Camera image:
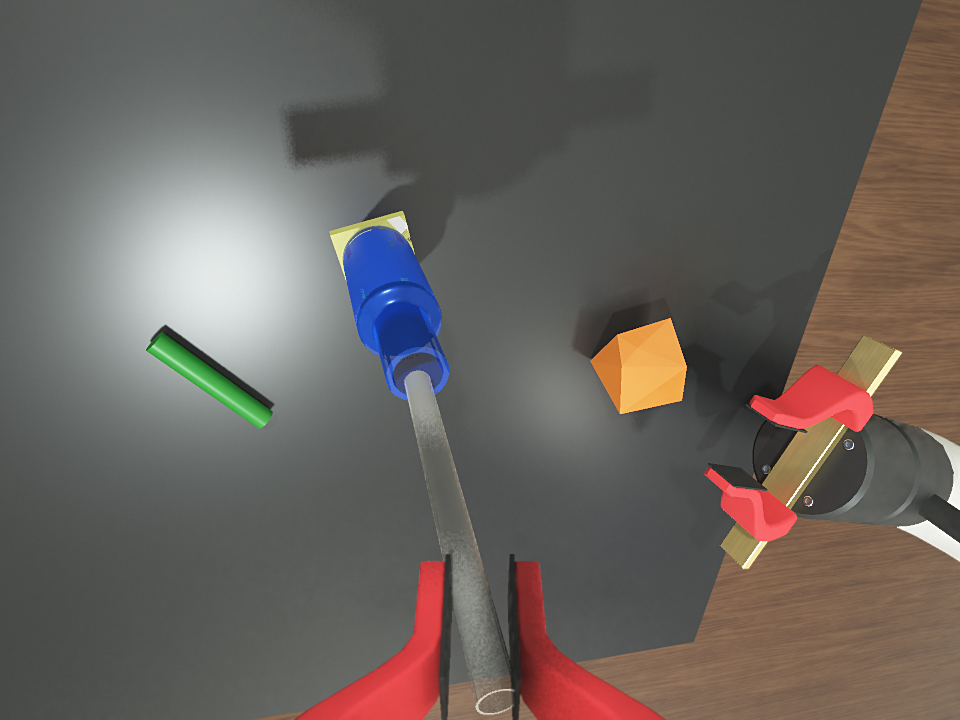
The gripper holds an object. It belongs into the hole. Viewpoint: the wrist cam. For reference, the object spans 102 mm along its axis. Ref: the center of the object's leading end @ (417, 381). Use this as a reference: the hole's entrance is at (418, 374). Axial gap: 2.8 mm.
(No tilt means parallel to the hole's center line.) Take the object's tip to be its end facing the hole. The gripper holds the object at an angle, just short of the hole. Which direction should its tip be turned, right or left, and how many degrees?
Left, 3 degrees
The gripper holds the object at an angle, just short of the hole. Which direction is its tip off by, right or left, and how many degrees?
Right, 3 degrees
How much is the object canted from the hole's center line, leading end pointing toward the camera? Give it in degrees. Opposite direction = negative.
0
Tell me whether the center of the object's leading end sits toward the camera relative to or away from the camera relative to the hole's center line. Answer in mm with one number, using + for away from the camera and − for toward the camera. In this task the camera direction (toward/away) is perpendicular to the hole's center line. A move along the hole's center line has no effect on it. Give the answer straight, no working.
0.4
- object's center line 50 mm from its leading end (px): (445, 494)
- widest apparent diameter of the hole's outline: 52 px
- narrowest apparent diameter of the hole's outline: 42 px
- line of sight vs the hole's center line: 35 deg
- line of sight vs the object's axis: 36 deg
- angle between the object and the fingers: 13 deg
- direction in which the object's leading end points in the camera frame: [-0.23, -0.54, 0.81]
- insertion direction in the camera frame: [-0.27, -0.52, 0.81]
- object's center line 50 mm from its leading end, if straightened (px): (454, 490)
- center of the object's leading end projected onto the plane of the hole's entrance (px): (415, 376)
